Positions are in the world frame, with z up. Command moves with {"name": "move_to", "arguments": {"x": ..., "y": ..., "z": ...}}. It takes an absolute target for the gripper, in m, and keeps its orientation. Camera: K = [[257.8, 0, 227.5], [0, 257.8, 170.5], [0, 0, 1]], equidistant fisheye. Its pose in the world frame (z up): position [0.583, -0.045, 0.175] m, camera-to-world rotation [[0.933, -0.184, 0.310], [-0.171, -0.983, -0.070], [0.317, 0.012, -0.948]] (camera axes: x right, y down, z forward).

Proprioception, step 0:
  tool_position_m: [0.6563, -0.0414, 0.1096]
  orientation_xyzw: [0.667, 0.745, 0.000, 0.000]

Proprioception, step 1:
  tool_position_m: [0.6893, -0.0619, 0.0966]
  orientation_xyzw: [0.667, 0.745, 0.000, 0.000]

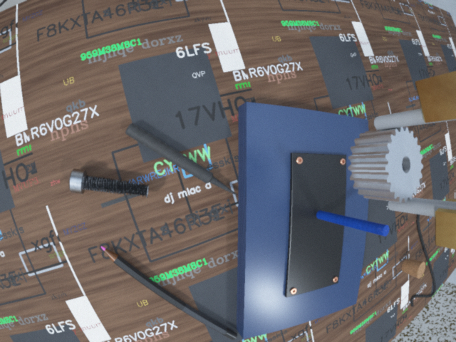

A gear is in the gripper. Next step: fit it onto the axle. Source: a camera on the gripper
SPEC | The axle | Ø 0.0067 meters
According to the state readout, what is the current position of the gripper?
[0.6893, -0.0619, 0.0966]
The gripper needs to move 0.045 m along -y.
{"name": "move_to", "arguments": {"x": 0.6893, "y": -0.1069, "z": 0.0966}}
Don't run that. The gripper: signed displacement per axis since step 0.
[0.0330, -0.0205, -0.0130]
